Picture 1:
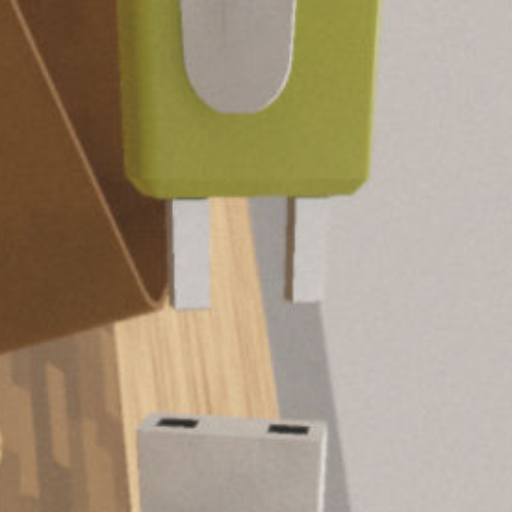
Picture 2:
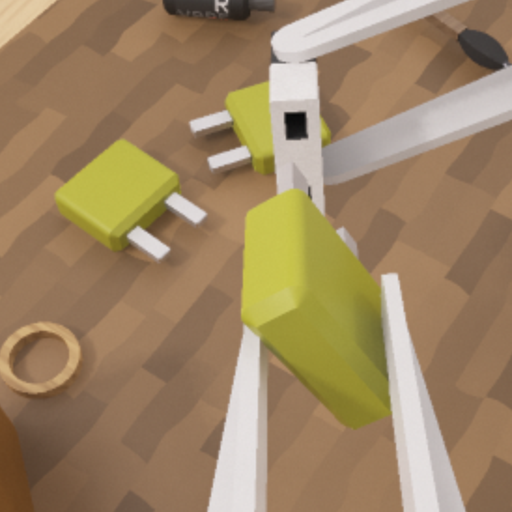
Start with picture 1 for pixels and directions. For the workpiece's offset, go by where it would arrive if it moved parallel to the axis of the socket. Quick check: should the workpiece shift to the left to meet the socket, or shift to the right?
It should shift to the left.

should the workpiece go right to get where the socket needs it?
no

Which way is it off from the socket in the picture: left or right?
Right

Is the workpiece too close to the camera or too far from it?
Too close

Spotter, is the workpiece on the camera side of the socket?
Yes

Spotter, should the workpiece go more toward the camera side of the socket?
No
